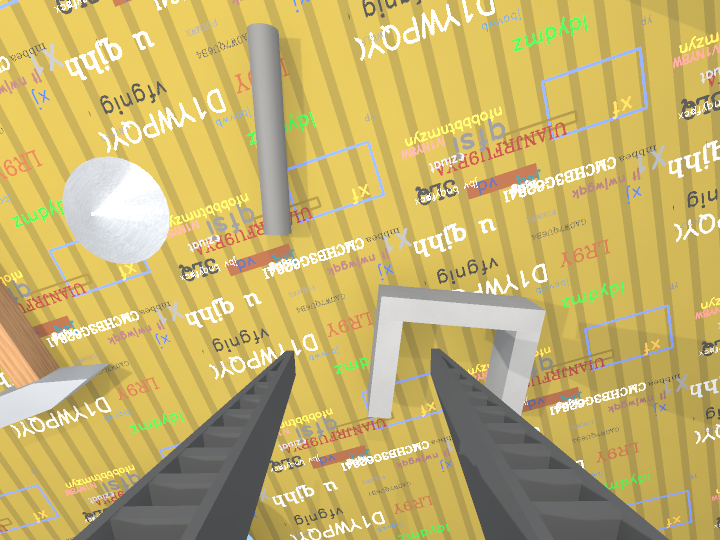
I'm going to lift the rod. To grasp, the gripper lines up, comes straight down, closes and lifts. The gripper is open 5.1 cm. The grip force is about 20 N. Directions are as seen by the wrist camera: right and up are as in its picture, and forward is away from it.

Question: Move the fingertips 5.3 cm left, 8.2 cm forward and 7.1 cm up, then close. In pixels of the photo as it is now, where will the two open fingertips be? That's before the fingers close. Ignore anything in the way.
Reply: (236, 212) and (317, 211)

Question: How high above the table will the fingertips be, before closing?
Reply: 0.8 cm

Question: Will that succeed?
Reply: Yes
